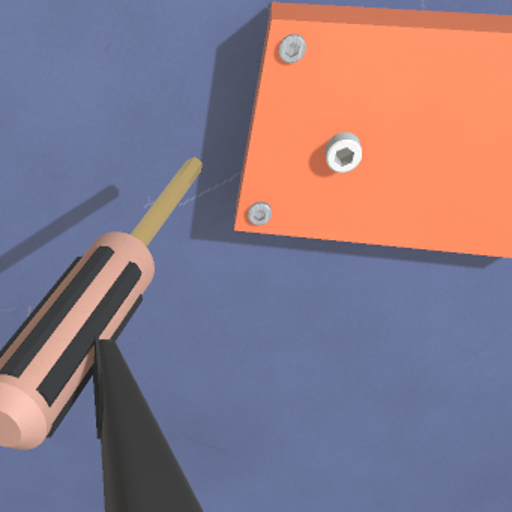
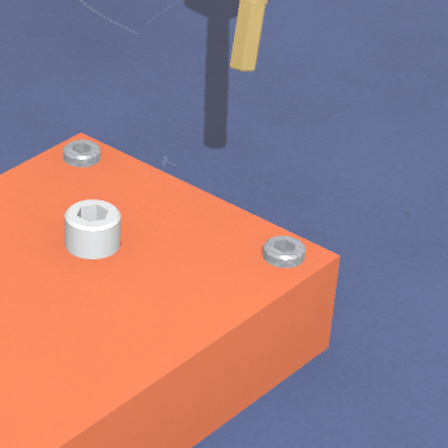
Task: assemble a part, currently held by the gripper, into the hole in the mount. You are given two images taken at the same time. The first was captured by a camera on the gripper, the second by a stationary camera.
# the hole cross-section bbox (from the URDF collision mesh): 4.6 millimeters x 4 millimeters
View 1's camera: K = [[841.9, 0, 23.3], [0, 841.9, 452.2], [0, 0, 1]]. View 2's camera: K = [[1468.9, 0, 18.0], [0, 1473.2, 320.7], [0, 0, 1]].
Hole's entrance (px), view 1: [344, 157]
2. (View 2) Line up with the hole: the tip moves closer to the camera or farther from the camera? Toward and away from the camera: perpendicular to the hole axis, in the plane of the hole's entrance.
Closer
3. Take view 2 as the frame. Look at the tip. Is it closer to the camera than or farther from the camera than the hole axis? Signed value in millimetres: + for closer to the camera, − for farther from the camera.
-26.6
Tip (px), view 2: [242, 68]
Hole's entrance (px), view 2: [92, 213]
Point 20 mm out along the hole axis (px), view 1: [350, 191]
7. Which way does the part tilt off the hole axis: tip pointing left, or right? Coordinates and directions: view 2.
Left
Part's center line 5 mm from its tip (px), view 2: [247, 35]
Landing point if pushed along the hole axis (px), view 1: [197, 150]
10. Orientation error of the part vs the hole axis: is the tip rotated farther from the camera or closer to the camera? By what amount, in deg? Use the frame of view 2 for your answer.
Closer, 13.1°
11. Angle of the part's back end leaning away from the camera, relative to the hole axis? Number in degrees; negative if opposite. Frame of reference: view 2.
13.1
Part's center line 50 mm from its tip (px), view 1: [114, 273]
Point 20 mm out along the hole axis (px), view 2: [93, 83]
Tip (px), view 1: [194, 165]
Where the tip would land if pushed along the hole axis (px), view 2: [238, 123]
